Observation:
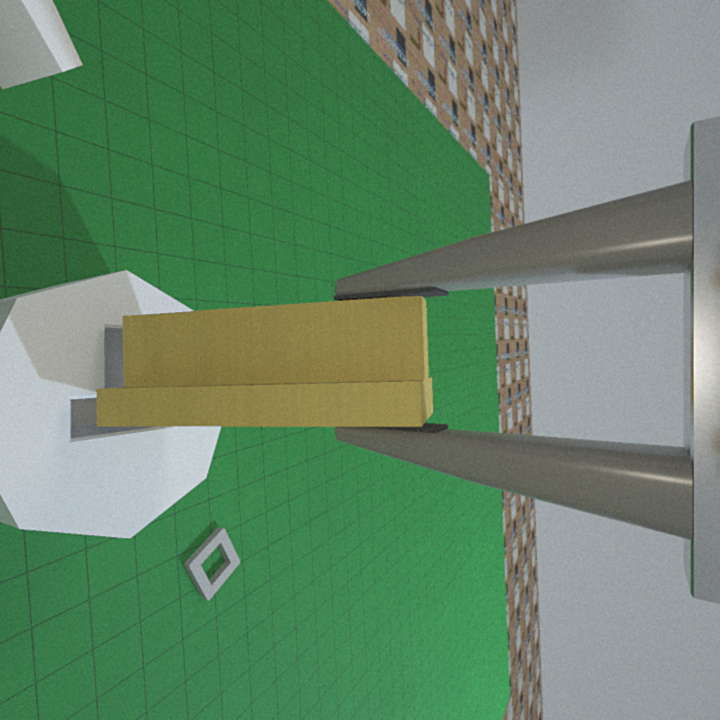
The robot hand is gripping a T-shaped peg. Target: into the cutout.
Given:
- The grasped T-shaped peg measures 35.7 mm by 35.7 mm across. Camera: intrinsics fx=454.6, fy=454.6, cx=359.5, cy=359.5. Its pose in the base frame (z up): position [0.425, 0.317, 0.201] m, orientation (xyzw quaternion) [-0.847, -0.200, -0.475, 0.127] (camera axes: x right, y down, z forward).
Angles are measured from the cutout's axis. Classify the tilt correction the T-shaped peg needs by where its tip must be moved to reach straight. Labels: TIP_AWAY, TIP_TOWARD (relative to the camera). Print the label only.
TIP_AWAY
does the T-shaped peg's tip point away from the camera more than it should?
no
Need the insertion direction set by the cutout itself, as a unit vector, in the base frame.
[0.00, 0.00, -1.00]
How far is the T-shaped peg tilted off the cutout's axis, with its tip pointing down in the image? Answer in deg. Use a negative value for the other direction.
0.9
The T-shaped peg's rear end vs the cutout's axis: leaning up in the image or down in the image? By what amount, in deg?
0.9° up
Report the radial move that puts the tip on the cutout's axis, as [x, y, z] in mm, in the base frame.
[2.0, -3.4, 0.0]
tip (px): [136, 368]
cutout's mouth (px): [126, 379]
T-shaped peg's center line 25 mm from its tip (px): [200, 366]
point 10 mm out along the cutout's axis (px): [143, 379]
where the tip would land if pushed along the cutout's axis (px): [125, 368]
